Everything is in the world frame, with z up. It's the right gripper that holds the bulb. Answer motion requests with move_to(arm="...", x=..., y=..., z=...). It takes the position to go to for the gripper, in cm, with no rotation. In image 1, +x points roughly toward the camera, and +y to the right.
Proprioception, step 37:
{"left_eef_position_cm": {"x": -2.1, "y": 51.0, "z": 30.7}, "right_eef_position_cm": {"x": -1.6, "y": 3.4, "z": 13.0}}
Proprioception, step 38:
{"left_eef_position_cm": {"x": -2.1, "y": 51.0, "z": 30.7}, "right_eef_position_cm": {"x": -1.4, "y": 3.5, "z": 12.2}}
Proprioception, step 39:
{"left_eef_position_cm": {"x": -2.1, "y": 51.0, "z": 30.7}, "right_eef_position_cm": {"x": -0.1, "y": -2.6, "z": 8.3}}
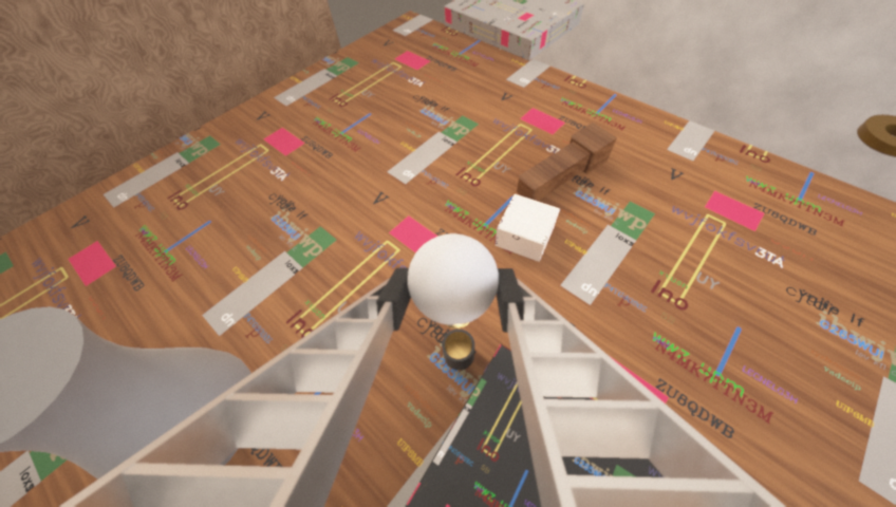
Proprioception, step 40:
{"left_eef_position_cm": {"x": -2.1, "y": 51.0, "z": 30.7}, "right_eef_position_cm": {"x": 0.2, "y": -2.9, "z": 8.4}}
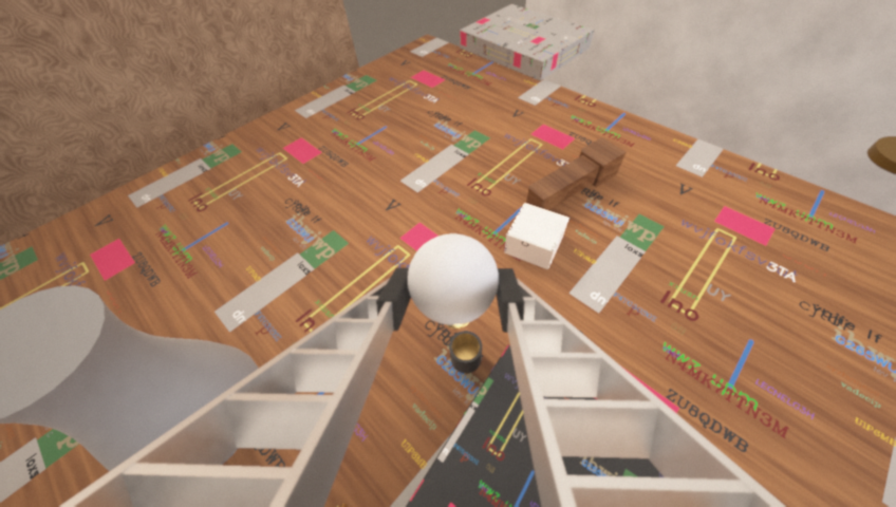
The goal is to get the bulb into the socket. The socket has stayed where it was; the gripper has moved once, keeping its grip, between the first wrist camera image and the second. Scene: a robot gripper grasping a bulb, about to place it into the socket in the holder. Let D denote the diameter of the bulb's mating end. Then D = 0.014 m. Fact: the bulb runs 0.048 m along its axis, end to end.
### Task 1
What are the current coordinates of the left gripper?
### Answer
{"x": -2.1, "y": 51.0, "z": 30.7}
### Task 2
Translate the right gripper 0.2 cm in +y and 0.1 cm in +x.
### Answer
move_to(arm="right", x=0.3, y=-2.7, z=8.4)
